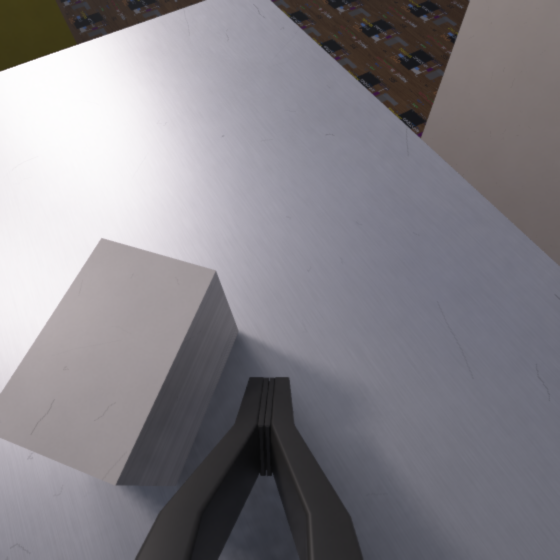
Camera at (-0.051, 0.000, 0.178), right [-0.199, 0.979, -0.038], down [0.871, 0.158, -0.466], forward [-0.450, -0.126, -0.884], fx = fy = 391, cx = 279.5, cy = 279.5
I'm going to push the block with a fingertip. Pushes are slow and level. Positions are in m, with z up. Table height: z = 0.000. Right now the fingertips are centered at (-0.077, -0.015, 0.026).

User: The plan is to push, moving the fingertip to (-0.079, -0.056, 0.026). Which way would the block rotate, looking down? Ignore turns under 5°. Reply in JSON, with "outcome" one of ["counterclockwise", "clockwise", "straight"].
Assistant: {"outcome": "straight"}
